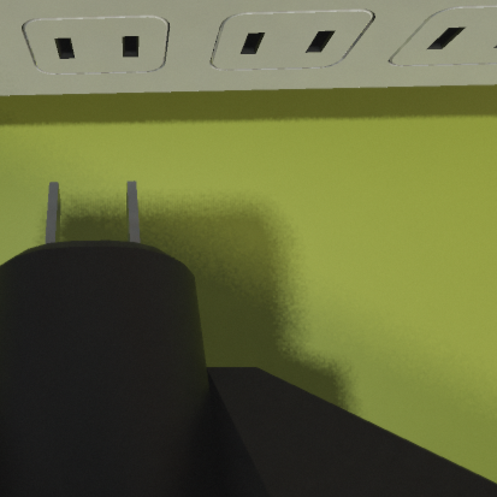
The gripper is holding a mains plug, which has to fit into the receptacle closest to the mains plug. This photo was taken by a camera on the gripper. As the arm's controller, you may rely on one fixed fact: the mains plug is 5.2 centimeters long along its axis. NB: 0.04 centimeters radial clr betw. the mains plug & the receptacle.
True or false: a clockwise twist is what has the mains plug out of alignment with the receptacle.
True

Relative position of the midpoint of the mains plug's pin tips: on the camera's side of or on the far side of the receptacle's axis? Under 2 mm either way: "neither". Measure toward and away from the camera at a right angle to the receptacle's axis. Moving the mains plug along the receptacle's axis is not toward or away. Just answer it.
camera's side

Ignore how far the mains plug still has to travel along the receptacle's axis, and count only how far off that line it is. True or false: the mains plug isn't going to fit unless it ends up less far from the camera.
False

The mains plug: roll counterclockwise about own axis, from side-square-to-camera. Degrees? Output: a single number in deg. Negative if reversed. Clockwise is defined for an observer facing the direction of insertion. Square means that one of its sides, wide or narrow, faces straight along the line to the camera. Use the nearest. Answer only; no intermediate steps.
1

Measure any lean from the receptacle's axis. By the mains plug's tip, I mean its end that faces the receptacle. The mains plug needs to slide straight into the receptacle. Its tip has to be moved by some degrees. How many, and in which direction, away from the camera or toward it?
21 degrees, toward the camera.

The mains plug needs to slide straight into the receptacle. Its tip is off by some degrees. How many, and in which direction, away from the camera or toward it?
21 degrees, away from the camera.

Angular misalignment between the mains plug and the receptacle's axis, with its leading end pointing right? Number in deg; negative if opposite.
0

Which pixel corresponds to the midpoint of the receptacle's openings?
(97, 47)

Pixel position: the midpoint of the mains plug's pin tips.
(93, 191)

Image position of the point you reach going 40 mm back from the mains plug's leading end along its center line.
(92, 469)

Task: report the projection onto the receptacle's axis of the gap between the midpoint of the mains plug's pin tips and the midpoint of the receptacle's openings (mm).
29 mm

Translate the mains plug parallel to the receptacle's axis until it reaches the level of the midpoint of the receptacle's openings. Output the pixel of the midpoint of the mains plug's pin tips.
(94, 39)

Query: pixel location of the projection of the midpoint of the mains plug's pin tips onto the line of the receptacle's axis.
(97, 195)

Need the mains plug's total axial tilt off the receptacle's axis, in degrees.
21°
